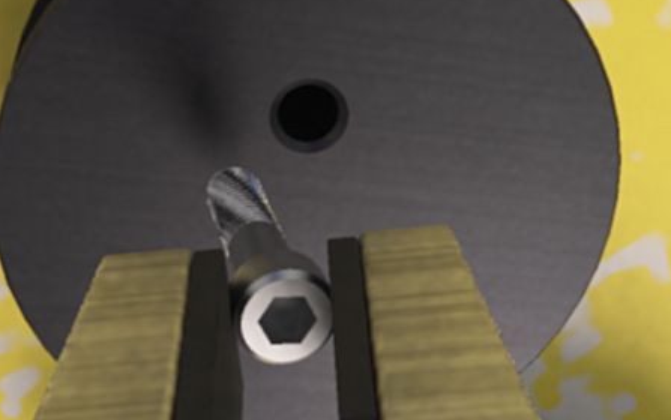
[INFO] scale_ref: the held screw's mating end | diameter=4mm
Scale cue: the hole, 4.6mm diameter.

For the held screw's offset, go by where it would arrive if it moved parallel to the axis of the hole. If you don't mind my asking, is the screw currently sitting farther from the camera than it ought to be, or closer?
farther
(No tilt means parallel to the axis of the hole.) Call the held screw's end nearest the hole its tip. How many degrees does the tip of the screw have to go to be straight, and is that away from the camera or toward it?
2°, toward the camera
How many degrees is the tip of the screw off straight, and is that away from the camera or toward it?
2°, away from the camera
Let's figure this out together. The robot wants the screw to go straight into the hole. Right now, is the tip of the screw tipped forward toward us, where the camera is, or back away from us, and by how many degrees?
Back away from us, 2 degrees.
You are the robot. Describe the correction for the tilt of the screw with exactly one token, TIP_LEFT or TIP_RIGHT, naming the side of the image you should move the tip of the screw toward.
TIP_RIGHT
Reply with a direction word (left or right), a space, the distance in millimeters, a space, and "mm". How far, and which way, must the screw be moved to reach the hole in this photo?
right 7 mm
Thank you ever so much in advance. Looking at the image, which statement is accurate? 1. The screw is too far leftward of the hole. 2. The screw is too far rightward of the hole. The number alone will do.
1
